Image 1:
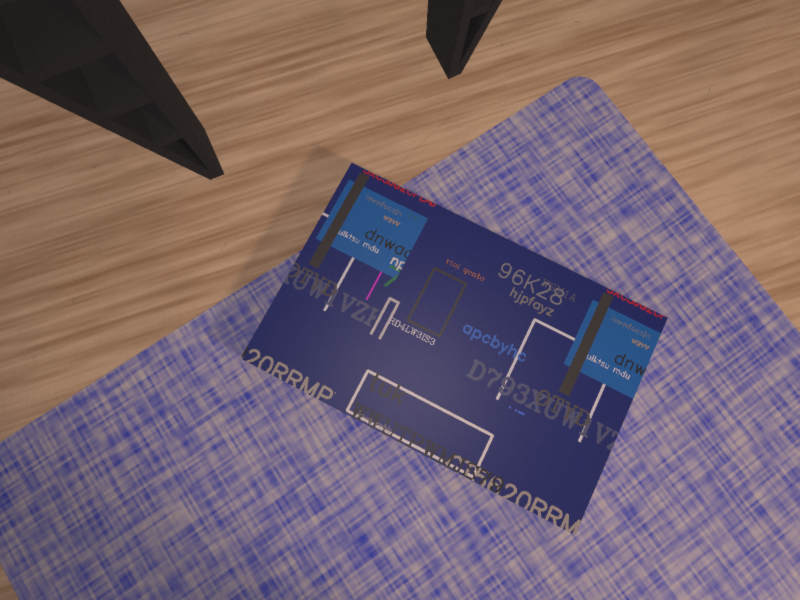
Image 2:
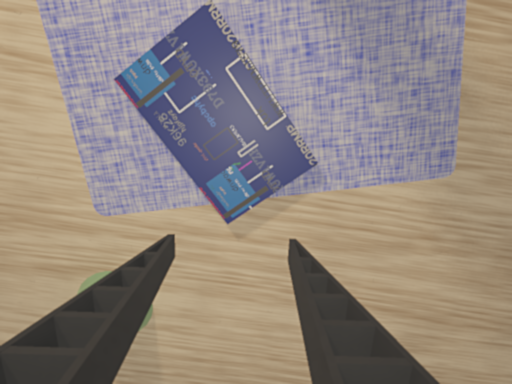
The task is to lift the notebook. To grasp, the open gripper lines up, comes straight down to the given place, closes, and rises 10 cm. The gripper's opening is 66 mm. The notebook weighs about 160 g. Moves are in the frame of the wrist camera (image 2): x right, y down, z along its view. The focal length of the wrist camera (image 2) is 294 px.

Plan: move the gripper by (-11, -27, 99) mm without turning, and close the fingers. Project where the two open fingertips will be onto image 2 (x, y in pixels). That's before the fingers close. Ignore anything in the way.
(192, 196) and (264, 199)

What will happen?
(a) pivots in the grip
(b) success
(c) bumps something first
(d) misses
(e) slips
c
